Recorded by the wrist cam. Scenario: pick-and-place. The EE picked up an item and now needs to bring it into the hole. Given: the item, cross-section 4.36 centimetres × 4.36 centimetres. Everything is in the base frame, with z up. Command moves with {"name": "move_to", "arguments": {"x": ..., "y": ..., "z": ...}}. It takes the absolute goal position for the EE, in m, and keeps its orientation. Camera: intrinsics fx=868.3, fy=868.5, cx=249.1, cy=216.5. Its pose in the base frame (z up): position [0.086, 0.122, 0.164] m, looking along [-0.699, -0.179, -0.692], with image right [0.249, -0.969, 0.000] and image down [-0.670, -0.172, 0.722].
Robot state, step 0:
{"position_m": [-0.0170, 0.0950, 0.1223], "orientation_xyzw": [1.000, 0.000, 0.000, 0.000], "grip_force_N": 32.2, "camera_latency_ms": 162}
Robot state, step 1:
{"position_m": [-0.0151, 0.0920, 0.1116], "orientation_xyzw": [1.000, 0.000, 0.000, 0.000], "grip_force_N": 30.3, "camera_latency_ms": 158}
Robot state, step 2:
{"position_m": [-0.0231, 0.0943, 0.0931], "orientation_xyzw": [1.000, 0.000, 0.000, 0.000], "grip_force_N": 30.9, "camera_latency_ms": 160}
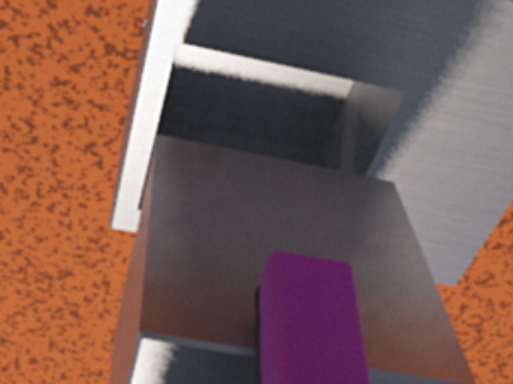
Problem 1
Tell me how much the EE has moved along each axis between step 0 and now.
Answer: [-0.0061, -0.0007, -0.0292]
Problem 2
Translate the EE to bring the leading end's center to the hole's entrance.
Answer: {"name": "move_to", "arguments": {"x": -0.0166, "y": 0.0930, "z": 0.0708}}
